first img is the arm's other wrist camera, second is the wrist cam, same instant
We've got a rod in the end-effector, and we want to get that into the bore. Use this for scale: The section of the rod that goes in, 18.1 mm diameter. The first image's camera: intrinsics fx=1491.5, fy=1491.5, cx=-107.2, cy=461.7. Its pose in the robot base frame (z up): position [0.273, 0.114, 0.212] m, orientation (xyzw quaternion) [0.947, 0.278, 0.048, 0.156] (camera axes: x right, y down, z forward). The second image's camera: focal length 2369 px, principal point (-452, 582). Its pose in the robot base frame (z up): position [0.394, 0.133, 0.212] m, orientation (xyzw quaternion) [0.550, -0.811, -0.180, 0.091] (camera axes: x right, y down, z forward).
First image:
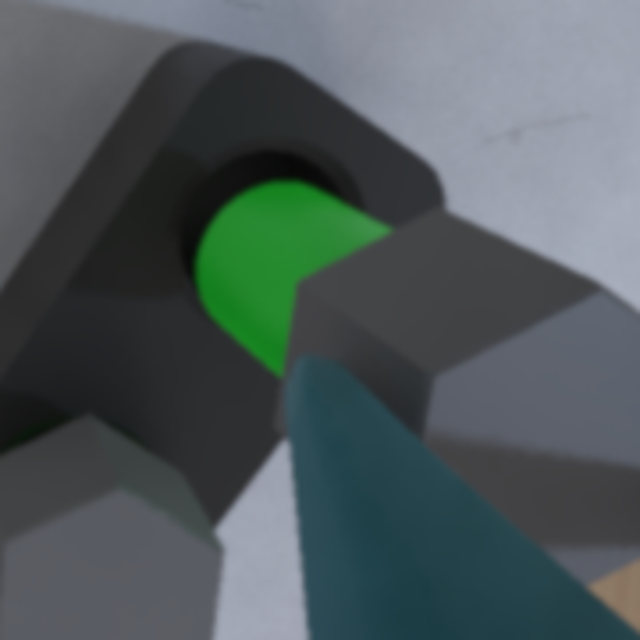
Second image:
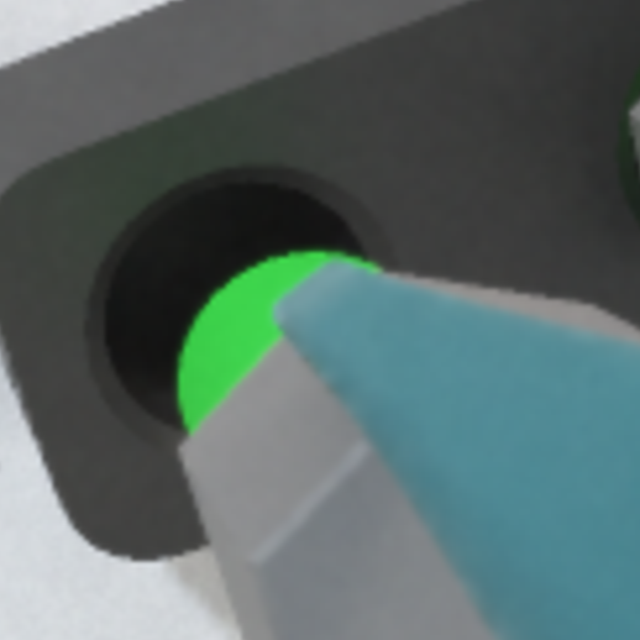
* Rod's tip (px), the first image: (275, 262)
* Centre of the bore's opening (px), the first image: (267, 238)
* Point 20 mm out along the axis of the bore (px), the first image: (312, 271)
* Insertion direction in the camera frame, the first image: [-0.01, -0.32, 0.95]
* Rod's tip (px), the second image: (307, 378)
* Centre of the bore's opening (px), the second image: (243, 319)
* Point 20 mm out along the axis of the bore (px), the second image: (307, 404)
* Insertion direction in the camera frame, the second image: [0.05, -0.39, 0.92]
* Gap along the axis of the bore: 12.1 mm
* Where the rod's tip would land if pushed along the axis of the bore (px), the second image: (268, 328)
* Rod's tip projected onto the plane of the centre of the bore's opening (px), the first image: (250, 243)

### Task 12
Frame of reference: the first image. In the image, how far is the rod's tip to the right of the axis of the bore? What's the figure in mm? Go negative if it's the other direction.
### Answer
-2.0

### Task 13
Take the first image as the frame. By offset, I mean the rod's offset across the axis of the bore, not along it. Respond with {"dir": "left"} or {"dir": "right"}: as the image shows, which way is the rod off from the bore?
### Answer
{"dir": "left"}

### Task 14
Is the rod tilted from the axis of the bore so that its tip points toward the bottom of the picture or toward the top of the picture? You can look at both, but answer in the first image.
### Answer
Up

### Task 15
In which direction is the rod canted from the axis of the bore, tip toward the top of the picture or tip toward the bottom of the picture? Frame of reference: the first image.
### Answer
Up

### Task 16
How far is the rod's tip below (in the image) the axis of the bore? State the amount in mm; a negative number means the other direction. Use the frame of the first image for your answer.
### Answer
0.6

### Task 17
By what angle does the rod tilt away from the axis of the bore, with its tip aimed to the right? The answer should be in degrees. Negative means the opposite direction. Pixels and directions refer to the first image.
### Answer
-7
